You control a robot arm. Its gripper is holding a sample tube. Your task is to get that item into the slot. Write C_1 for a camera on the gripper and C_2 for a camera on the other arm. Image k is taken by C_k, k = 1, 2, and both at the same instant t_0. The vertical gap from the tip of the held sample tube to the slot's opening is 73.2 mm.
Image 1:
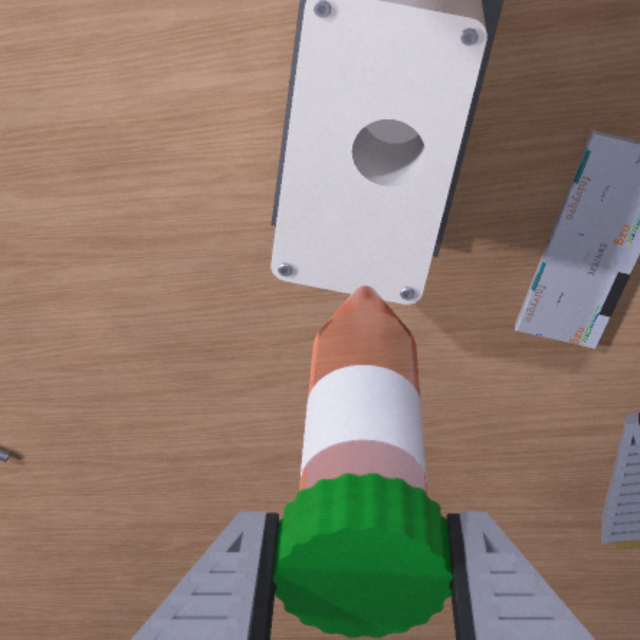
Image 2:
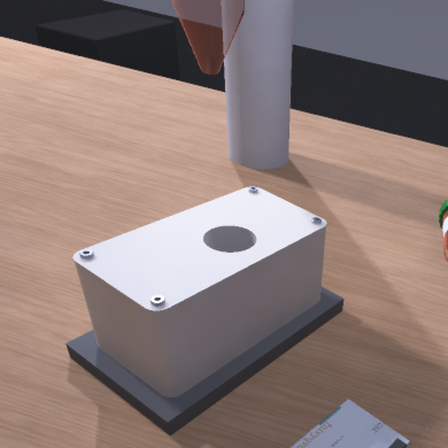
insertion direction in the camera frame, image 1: [0.10, -0.48, 0.87]
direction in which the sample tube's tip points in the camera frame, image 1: [0.02, -0.51, 0.86]
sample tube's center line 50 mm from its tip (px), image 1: [363, 448]
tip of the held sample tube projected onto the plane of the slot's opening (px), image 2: [220, 242]
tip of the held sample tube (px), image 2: [209, 71]
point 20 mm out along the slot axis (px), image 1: [384, 180]
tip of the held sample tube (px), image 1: [365, 295]
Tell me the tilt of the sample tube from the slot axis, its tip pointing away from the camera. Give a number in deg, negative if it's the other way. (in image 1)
-1.0
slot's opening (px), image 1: [388, 153]
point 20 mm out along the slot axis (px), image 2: [228, 199]
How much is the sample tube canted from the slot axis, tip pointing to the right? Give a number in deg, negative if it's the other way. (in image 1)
-5.0
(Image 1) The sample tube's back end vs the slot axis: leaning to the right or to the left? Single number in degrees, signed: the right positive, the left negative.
5.0
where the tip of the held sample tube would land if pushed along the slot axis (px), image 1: [385, 168]
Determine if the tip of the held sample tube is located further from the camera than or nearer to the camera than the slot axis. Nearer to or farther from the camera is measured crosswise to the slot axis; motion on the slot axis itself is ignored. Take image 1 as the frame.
further
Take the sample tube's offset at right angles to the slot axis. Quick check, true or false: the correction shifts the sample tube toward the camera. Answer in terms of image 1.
True
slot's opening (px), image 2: [230, 238]
